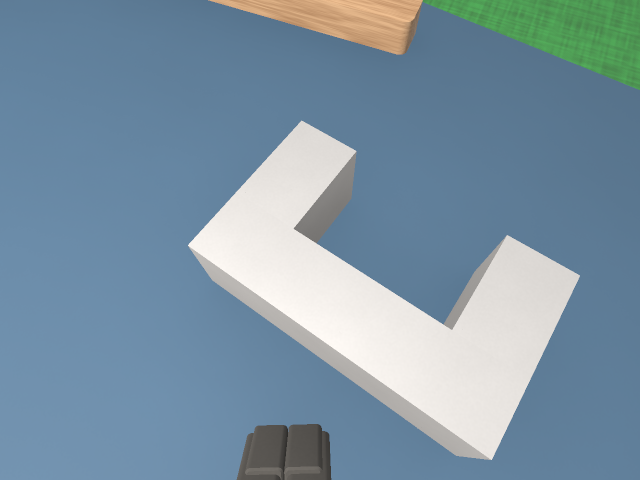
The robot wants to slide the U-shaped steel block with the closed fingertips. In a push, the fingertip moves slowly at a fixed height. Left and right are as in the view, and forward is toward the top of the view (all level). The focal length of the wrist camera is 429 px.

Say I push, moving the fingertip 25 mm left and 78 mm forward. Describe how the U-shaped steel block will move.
It slides, and turns clockwise by about 20° (seen from above).

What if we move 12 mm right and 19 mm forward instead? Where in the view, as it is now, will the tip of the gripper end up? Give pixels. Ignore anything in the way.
(332, 375)
